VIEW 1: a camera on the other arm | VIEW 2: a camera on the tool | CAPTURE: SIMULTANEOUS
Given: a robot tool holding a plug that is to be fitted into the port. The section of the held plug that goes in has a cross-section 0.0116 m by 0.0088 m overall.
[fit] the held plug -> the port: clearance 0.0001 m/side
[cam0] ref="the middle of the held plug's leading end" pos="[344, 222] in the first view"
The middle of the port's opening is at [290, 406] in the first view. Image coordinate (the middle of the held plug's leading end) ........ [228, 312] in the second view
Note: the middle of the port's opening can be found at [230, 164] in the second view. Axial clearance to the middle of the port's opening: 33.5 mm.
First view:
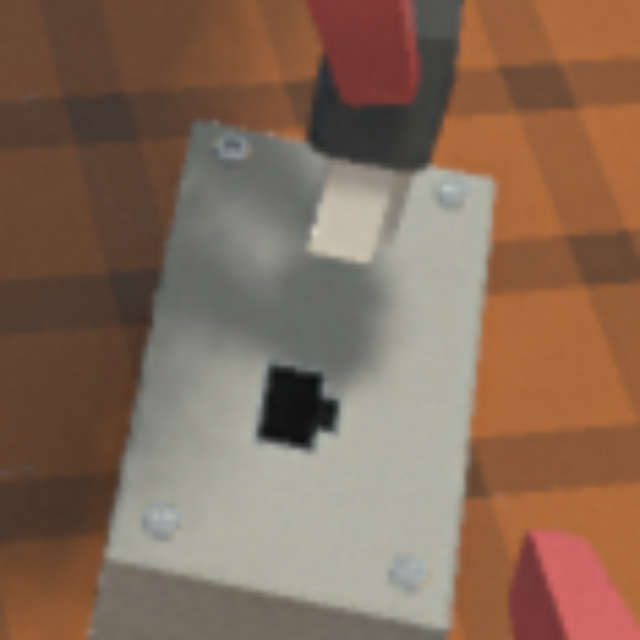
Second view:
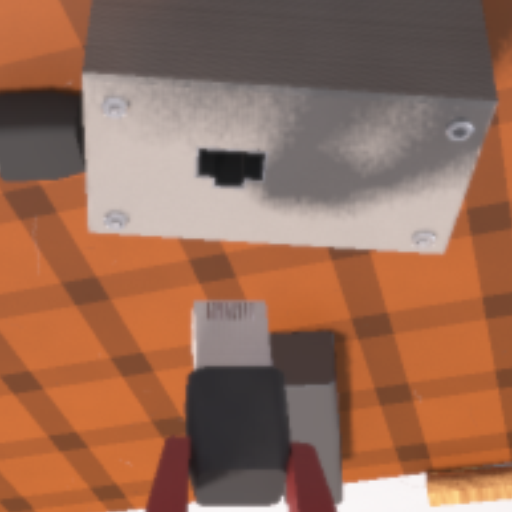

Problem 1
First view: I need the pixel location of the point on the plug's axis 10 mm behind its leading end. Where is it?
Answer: [362, 155]
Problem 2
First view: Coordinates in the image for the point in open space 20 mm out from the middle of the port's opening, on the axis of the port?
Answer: [321, 300]
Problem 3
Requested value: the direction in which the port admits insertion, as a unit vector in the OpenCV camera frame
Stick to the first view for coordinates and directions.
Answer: [-0.07, 0.61, 0.79]
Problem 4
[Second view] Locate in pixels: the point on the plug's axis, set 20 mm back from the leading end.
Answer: [235, 415]
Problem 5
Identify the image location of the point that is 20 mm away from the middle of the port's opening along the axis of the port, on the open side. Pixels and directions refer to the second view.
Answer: [229, 249]
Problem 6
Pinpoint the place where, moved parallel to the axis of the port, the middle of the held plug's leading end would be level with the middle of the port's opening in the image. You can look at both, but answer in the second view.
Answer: [231, 164]
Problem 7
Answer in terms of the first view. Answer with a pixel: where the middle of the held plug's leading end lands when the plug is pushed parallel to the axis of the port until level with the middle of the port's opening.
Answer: [290, 406]
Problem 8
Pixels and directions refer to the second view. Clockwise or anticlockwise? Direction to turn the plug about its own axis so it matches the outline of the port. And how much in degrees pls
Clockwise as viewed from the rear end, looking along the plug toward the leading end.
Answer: 0 deg
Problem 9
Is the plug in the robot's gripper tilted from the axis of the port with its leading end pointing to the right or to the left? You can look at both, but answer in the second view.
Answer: left
